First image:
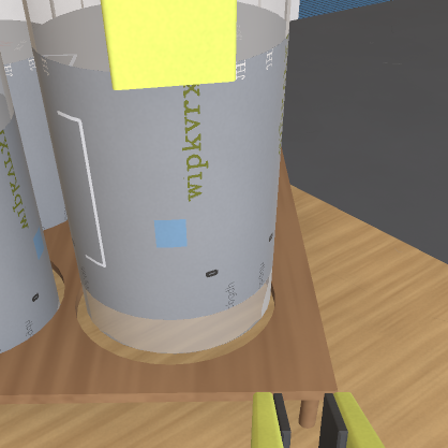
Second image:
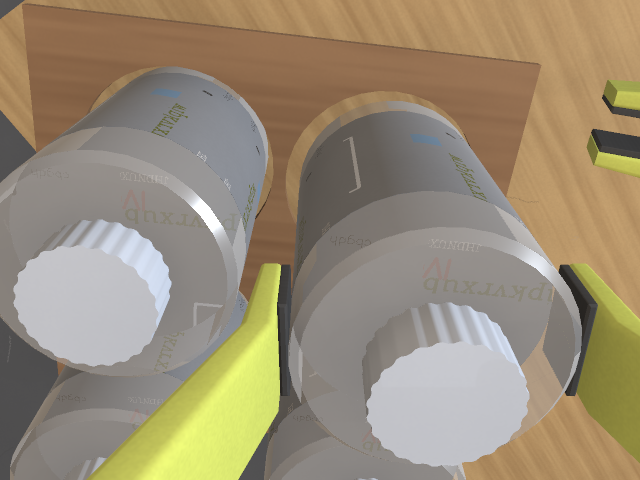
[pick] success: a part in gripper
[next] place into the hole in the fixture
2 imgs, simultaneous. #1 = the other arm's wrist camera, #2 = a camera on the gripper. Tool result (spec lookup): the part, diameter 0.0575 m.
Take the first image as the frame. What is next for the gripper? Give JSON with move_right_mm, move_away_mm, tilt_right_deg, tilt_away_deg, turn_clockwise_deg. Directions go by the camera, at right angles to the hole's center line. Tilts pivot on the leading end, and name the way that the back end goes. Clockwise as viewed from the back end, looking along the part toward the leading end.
{"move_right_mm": -0.9, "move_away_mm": 1.8, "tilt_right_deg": 0, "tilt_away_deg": 0, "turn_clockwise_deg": 0}
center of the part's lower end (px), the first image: (178, 295)
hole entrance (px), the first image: (175, 295)
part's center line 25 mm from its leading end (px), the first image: (173, 225)
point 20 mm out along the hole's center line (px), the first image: (172, 240)
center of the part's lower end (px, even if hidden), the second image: (386, 185)
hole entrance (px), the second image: (380, 186)
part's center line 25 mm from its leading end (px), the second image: (395, 217)
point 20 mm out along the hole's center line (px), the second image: (386, 210)
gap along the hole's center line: 1.3 mm
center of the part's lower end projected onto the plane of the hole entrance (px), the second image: (386, 184)
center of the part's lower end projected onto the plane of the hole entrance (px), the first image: (178, 299)
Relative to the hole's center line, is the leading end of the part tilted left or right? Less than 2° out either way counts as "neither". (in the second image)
neither
